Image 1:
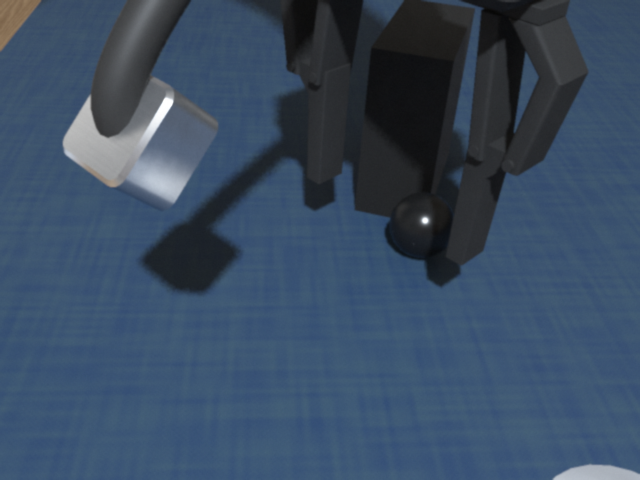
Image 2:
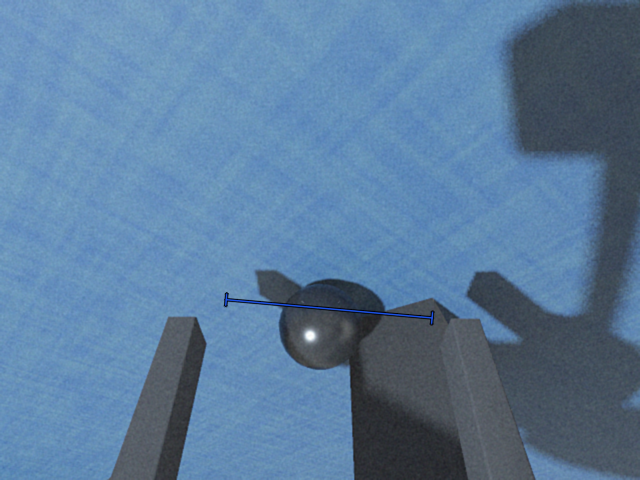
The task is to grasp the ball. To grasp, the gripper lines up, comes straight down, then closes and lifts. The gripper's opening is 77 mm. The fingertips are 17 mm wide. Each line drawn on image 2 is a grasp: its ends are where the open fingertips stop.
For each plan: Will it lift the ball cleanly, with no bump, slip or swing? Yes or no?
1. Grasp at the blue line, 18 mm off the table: No
